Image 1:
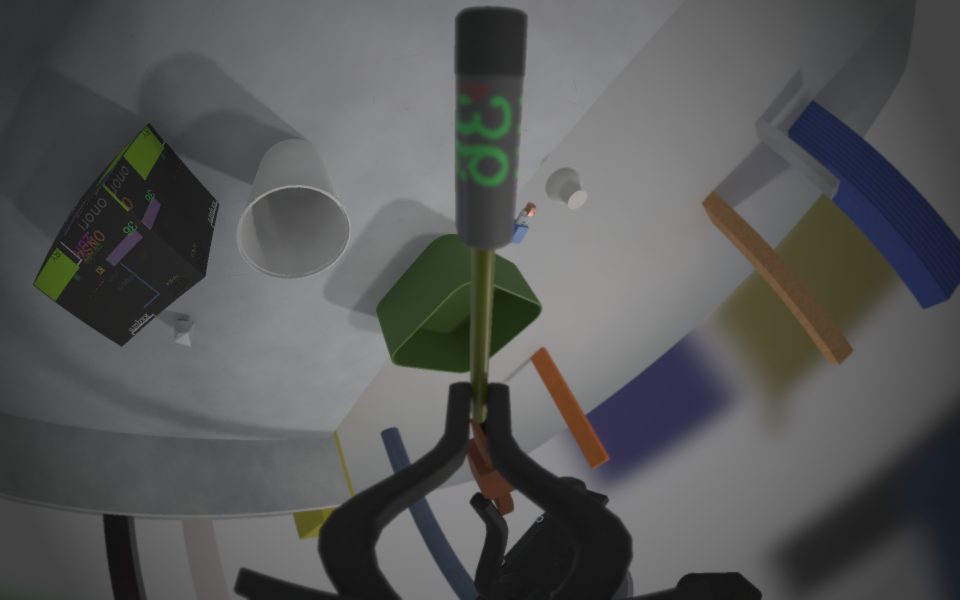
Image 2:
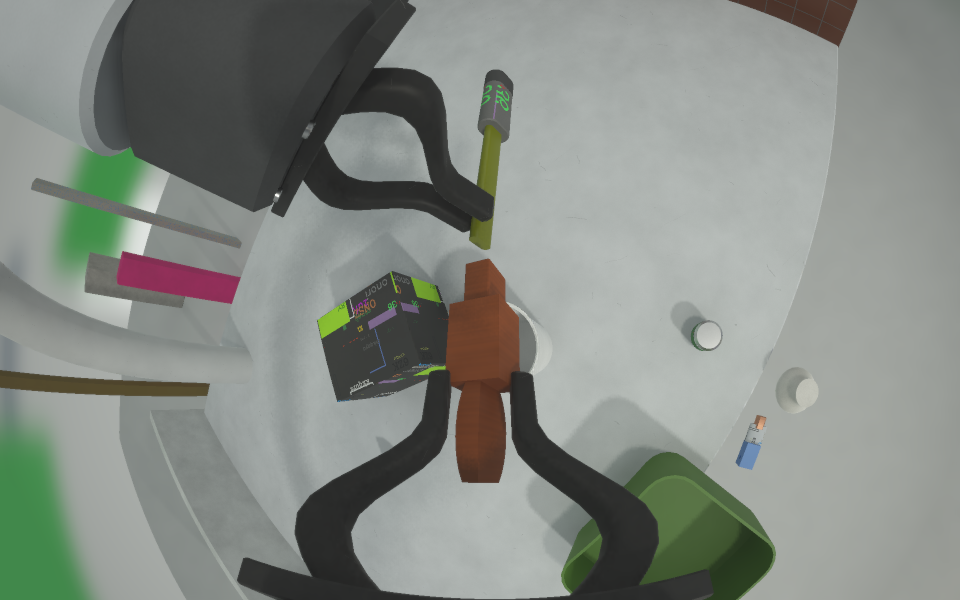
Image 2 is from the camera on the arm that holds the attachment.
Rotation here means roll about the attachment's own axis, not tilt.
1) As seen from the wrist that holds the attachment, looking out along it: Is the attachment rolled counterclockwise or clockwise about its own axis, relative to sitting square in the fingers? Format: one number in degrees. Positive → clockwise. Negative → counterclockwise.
-25
